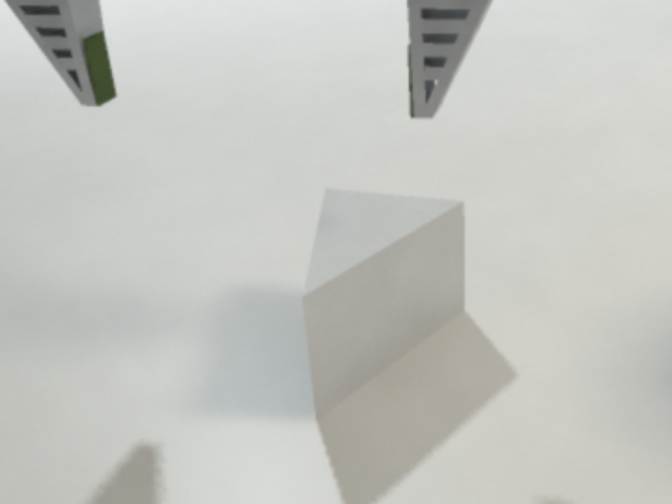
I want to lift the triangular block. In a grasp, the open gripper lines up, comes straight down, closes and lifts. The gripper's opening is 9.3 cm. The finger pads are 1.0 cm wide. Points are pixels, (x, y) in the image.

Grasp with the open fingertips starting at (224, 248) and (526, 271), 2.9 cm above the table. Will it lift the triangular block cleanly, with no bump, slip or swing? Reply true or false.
true
